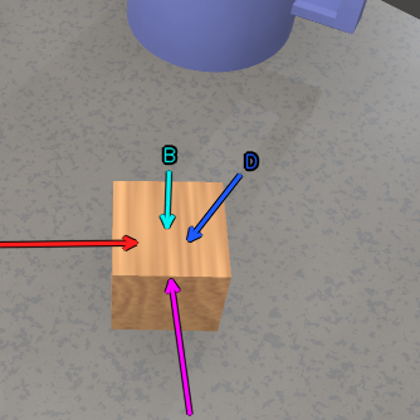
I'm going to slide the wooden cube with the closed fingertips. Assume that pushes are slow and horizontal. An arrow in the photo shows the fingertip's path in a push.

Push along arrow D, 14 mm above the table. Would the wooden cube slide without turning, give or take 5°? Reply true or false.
false
